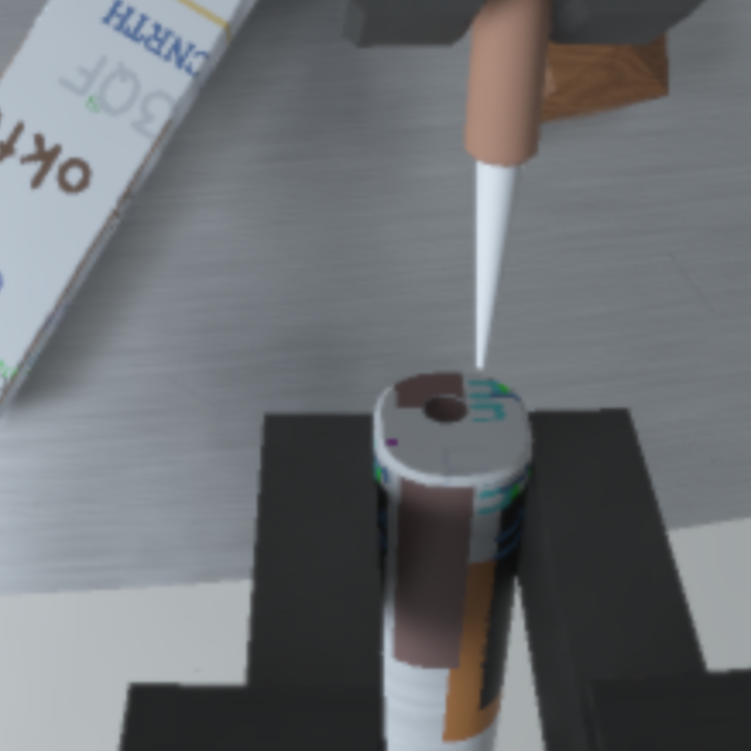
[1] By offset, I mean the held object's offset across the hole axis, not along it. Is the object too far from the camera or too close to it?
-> Too close to the camera, by 2.0 mm.

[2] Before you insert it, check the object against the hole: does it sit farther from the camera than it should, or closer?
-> Closer

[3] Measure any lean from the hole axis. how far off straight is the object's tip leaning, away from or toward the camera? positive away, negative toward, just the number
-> -3°

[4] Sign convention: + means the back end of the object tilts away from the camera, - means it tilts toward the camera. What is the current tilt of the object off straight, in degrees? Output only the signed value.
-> +3

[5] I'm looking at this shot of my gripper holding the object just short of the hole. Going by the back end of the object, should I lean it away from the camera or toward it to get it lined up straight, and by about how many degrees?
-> Toward the camera, 3°

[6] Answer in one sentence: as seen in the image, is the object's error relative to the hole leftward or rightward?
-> Its error is rightward.

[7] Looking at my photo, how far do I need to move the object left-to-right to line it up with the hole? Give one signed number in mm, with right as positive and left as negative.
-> -3.8 mm

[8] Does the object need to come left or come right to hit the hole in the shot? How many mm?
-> Left, 3.8 mm
